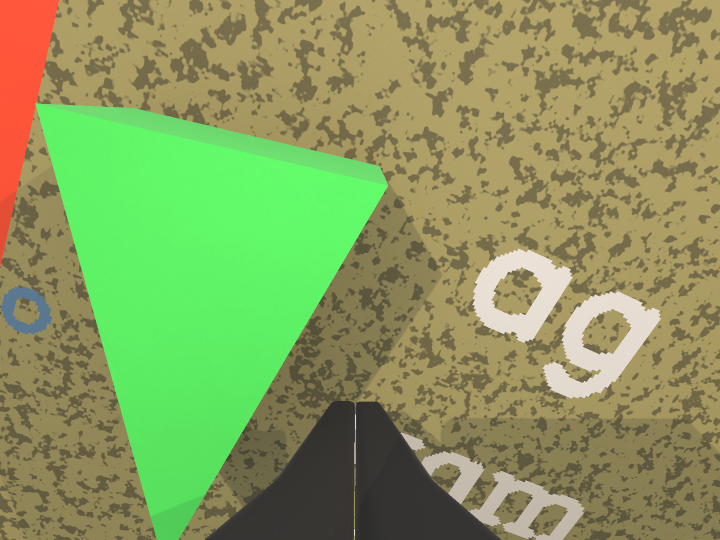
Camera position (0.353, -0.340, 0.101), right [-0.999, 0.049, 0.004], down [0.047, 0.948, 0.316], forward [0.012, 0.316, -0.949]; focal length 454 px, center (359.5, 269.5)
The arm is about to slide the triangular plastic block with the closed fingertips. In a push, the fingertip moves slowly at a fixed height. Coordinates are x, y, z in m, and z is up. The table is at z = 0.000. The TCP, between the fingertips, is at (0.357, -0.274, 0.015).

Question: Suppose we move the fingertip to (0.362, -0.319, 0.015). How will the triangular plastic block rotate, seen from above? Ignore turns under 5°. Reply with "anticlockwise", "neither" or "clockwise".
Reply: anticlockwise
